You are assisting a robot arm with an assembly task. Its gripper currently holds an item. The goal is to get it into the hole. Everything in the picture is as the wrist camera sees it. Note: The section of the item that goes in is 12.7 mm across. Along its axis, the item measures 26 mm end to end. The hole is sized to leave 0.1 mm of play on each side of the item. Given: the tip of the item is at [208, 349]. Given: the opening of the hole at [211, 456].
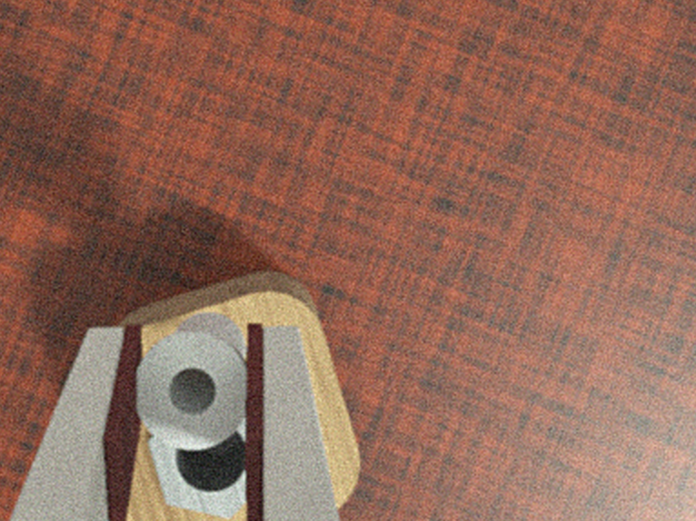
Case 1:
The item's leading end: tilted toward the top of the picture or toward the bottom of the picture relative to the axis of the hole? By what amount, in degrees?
up, 1 degree
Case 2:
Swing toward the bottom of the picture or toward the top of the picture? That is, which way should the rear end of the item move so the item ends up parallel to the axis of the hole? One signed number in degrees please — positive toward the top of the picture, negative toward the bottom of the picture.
1
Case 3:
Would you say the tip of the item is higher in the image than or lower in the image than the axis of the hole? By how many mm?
higher, 22.0 mm
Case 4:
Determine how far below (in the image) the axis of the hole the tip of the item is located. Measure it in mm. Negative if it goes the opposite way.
-22.0
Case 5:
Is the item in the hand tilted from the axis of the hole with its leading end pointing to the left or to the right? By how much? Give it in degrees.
right, 3 degrees
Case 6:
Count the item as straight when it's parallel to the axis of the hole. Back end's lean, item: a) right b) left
b
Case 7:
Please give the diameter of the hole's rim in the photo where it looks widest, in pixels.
72 px
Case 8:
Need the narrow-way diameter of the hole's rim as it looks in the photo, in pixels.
71 px
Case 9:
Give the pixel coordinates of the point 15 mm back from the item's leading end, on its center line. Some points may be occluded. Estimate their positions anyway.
[199, 371]
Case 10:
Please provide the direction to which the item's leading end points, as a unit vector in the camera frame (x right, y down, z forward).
[0.01, -0.01, 1.00]
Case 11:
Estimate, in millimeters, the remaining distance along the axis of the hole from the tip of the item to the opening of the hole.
13.1 mm
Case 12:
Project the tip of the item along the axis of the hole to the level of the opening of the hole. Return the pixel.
[211, 334]
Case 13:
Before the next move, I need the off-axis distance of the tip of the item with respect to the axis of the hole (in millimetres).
22.0 mm
